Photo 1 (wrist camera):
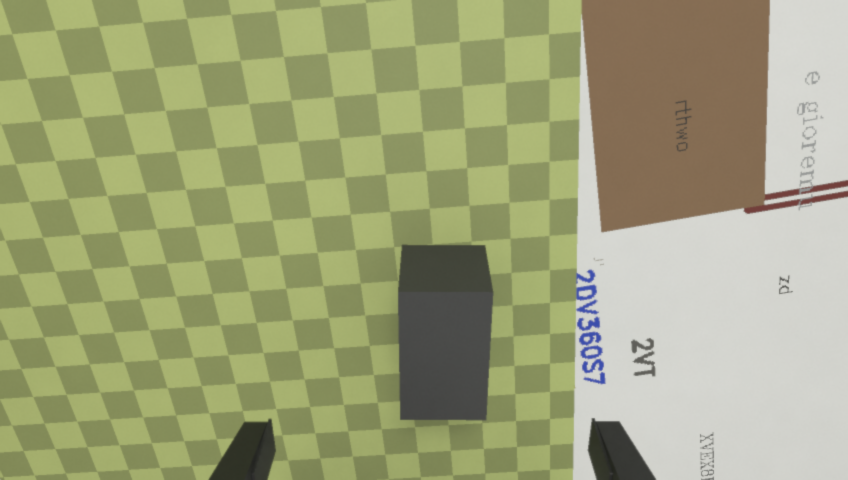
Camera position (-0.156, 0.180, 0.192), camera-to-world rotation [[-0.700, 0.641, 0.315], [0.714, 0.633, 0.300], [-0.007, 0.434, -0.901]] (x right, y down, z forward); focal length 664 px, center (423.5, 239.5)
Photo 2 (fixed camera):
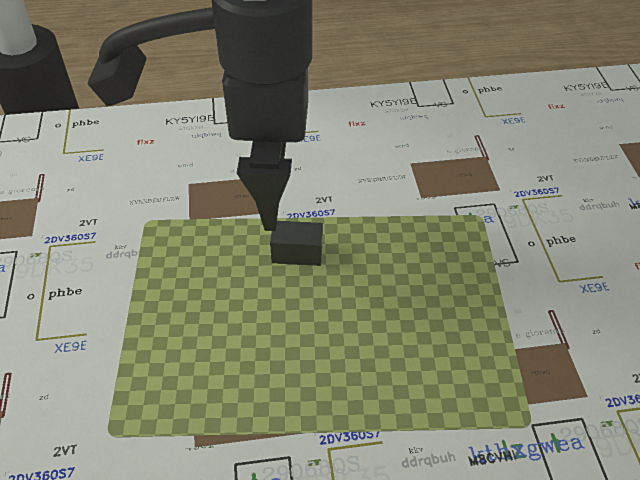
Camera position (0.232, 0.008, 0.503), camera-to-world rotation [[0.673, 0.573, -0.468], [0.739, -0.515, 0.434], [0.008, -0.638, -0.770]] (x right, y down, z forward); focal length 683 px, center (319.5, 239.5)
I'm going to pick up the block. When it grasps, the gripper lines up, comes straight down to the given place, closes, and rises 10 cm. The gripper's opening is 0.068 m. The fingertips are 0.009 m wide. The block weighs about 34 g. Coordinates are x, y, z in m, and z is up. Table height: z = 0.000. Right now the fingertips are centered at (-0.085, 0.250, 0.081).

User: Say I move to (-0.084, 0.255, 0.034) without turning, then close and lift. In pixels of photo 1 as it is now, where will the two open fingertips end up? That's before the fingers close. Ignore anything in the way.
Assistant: (319, 330) and (559, 329)

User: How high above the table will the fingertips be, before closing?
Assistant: 0.034 m

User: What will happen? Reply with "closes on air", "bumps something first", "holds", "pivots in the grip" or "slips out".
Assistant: closes on air

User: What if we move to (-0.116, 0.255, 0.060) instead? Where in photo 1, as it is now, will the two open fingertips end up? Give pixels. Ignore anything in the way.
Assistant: (392, 310) and (686, 309)

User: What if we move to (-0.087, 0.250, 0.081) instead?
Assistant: (279, 429) and (596, 429)

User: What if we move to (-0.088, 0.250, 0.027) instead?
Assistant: (319, 298) and (555, 297)
